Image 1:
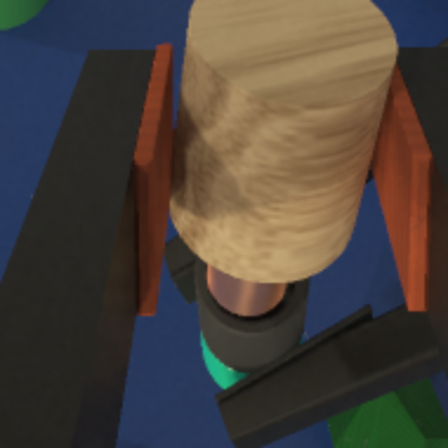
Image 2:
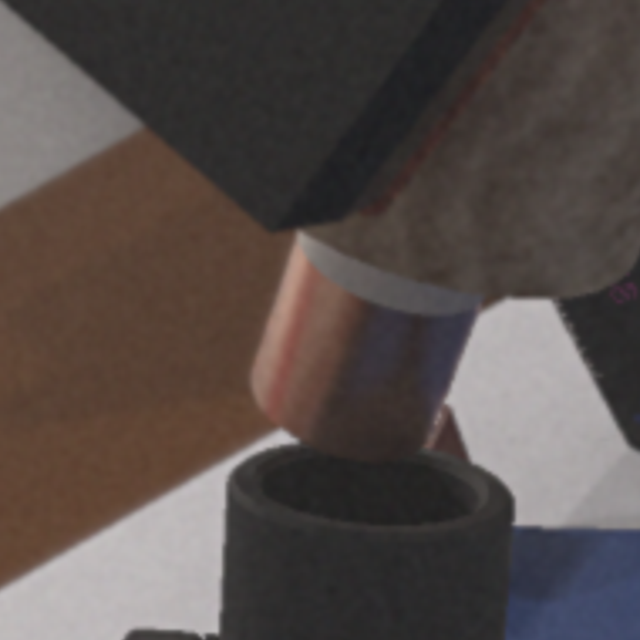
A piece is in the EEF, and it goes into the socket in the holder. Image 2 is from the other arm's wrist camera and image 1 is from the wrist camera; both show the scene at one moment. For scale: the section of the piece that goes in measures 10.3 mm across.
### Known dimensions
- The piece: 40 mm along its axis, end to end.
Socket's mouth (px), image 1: (252, 270)
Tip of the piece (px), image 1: (246, 279)
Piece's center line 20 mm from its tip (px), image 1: (267, 163)
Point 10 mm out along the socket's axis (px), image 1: (252, 239)
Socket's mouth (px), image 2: (370, 483)
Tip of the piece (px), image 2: (339, 407)
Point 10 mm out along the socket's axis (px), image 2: (381, 305)
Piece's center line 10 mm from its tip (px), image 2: (395, 253)
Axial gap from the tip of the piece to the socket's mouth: 4 mm
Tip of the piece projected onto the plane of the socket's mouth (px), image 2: (336, 470)
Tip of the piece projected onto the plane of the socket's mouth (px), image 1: (246, 289)

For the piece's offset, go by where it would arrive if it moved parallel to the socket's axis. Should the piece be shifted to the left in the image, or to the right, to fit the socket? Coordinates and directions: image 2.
It should be shifted to the right.

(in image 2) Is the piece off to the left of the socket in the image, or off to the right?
It's off to the left.

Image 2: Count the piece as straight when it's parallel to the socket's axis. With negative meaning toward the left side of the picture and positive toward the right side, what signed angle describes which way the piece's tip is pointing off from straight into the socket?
-14°

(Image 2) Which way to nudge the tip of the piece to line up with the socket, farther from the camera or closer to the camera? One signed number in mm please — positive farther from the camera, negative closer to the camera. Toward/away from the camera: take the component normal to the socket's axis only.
-2

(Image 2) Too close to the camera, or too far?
Too far.

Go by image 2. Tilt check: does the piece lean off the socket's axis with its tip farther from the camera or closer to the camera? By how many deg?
14 degrees farther

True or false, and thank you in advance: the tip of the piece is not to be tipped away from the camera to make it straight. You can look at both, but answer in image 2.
True
